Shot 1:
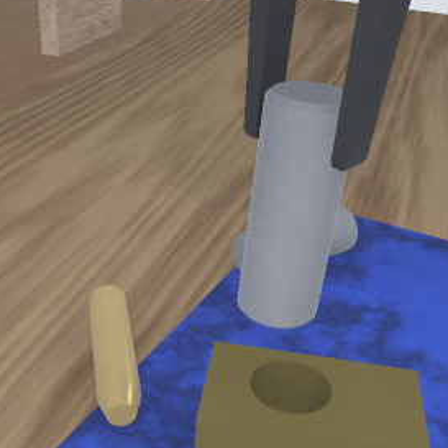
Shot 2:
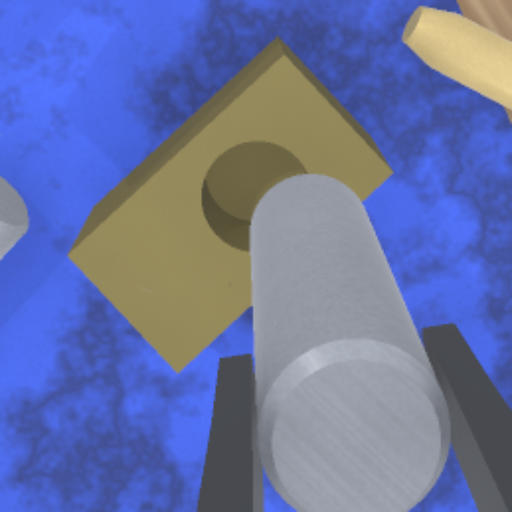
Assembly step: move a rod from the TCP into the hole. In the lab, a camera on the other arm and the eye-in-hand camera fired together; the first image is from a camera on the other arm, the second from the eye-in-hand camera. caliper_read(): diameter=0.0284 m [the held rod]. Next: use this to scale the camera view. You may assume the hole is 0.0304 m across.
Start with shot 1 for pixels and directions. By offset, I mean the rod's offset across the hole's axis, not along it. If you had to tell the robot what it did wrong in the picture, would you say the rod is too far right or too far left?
I'd say it's too far left.
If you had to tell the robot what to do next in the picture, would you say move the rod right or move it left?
I'd say move it right.
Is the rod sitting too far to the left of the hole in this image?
Yes
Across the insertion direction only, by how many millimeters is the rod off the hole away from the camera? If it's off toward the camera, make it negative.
+6.6 mm
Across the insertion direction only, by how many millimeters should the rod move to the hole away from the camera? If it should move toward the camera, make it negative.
-6.6 mm
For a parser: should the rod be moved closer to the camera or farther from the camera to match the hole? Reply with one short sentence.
It should be moved closer to the camera.
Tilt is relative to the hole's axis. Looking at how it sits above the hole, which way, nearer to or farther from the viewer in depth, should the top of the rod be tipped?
Toward the viewer
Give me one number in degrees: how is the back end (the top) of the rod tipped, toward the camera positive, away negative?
-2°
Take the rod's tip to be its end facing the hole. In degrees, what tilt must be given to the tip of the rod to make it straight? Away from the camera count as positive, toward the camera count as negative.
+2°
